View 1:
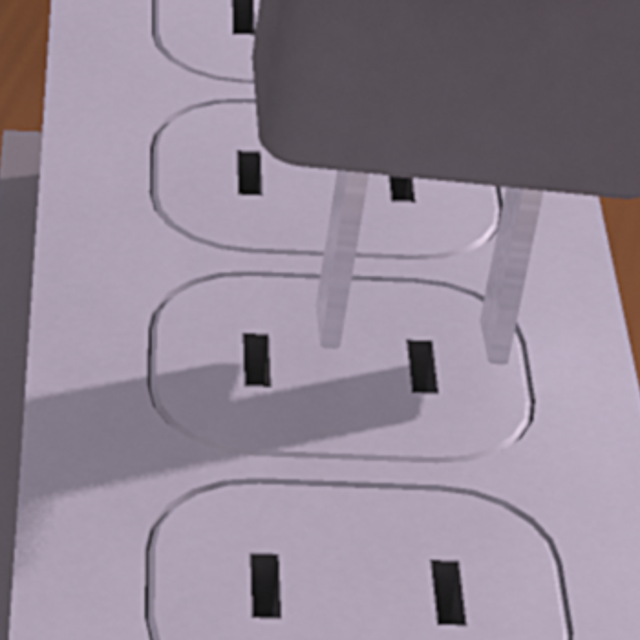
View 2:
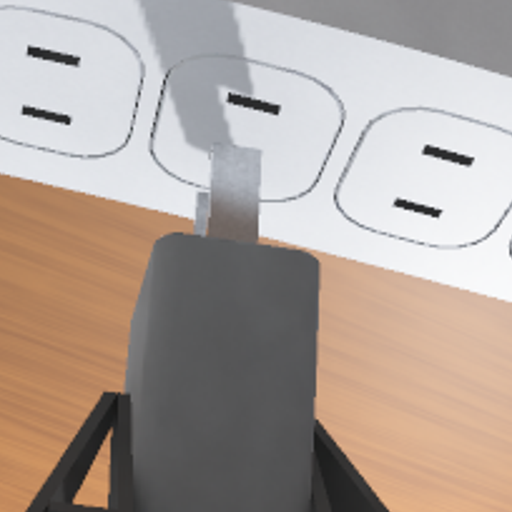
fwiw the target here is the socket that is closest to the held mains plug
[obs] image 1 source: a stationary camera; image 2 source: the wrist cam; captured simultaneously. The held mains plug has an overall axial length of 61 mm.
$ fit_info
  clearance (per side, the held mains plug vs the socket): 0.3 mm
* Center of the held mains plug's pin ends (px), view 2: (227, 171)
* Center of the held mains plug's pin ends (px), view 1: (410, 338)
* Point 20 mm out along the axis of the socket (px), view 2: (219, 259)
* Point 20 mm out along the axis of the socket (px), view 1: (364, 139)
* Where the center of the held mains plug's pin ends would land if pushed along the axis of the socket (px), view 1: (405, 371)
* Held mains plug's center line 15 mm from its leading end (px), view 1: (443, 158)
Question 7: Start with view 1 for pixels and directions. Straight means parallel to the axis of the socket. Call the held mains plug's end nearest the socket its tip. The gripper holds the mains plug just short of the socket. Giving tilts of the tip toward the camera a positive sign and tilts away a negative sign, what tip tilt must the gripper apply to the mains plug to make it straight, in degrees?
-7°
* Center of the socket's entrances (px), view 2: (243, 133)
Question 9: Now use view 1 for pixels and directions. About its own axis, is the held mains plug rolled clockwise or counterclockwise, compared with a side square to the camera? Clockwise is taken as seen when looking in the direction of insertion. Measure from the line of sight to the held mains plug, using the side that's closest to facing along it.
Counterclockwise
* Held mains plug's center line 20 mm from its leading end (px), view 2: (219, 306)
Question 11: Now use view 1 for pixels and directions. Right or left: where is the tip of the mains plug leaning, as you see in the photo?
left
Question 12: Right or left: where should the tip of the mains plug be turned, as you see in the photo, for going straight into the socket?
right
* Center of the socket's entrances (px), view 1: (339, 363)
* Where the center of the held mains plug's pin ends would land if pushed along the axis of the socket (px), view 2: (231, 153)
